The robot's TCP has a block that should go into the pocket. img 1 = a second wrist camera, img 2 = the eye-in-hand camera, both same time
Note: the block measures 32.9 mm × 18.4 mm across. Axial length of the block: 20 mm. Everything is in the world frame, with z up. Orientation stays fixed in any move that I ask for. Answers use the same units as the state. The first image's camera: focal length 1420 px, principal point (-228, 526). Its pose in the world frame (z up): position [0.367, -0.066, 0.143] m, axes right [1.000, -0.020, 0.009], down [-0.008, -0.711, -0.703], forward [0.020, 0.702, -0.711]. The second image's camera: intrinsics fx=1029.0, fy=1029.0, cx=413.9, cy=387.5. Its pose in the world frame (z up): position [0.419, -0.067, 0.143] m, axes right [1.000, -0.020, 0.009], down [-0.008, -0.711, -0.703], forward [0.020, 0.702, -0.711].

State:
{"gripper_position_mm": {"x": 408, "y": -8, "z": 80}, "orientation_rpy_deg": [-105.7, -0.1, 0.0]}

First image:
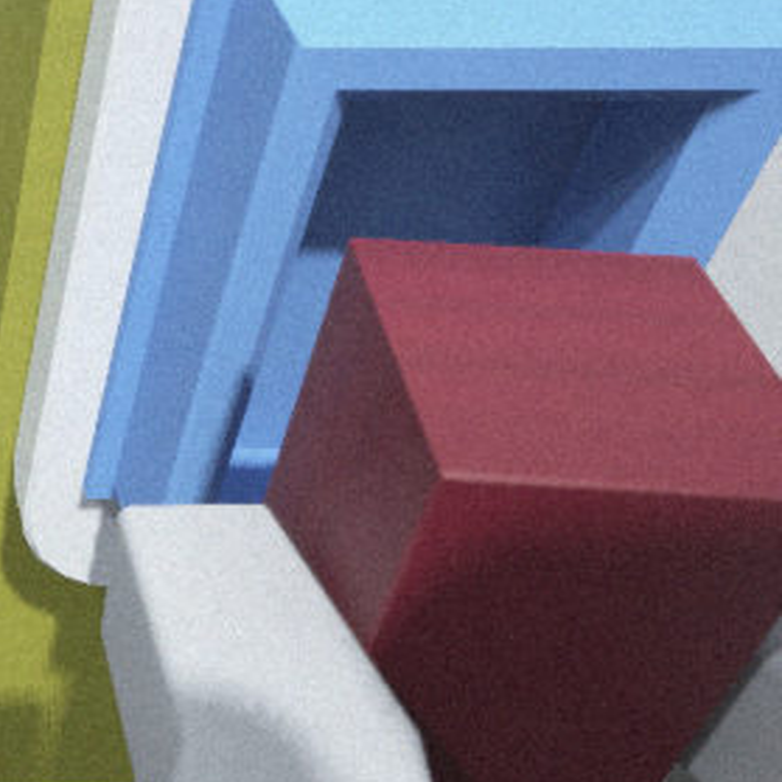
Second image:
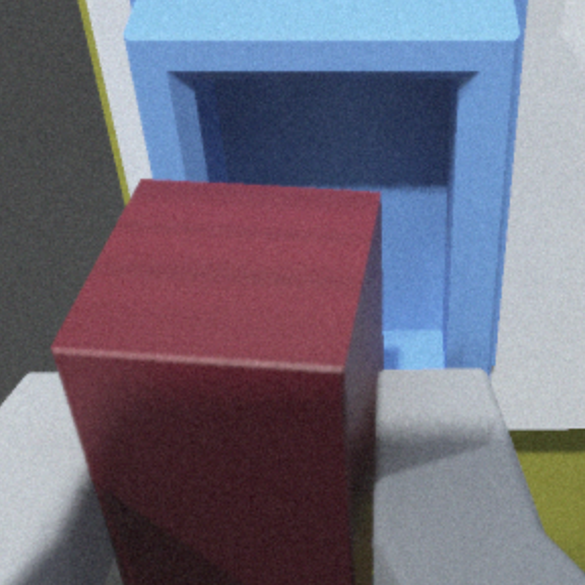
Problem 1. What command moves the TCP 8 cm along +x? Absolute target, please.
{"x": 488, "y": -8, "z": 80}
